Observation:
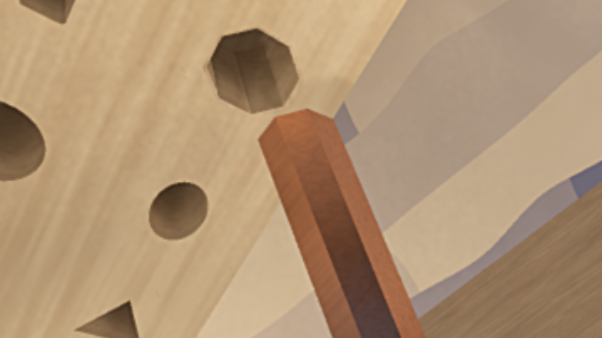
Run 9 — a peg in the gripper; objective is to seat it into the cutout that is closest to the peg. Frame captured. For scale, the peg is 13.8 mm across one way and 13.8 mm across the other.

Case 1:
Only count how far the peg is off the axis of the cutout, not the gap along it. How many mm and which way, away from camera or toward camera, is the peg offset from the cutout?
6.1 mm away from the camera.
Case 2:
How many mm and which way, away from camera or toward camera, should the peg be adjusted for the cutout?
6.1 mm toward the camera.
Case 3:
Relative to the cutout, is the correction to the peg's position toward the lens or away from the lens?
Toward the lens
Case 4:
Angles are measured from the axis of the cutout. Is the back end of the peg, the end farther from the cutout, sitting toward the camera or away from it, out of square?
Away from it
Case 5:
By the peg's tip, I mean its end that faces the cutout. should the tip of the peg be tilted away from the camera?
yes
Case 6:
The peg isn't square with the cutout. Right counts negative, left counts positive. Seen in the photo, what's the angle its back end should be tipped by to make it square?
3.0°
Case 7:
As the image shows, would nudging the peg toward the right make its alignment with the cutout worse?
Yes
